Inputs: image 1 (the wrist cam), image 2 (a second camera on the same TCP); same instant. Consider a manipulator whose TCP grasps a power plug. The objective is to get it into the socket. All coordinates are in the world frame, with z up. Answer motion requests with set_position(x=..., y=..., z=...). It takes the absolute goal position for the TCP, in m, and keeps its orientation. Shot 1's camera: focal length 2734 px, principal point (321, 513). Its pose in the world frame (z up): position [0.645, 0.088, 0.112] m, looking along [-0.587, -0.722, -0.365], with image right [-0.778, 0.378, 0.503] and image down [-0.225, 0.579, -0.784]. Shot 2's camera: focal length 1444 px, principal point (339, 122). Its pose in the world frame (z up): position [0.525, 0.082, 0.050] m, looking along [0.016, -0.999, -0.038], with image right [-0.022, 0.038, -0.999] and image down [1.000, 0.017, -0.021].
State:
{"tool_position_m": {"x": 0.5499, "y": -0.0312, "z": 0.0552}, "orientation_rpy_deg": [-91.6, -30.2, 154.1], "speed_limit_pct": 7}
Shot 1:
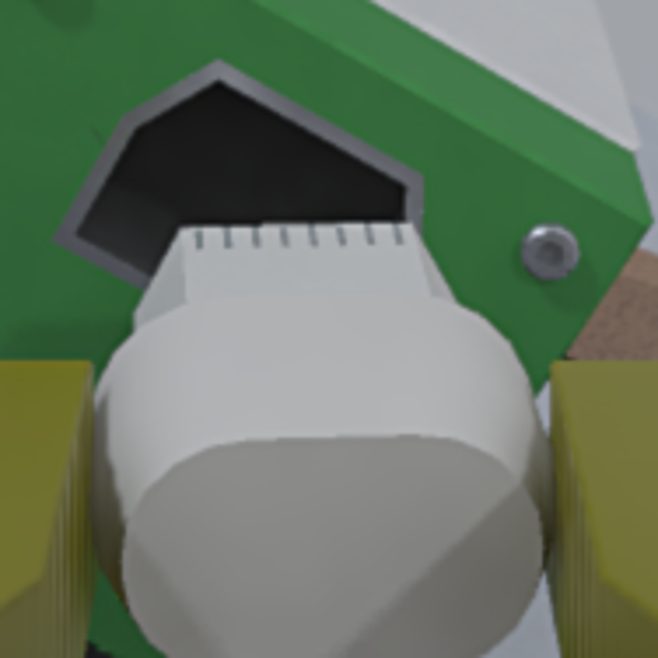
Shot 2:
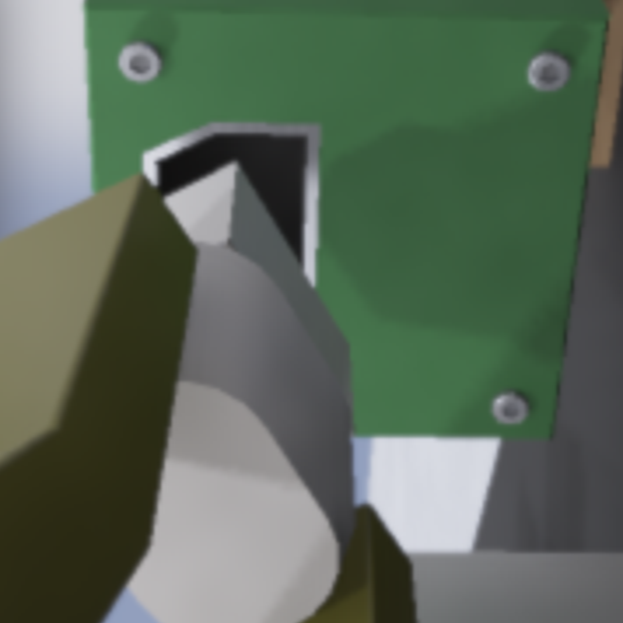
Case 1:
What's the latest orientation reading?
[-91.6, -30.2, 154.1]
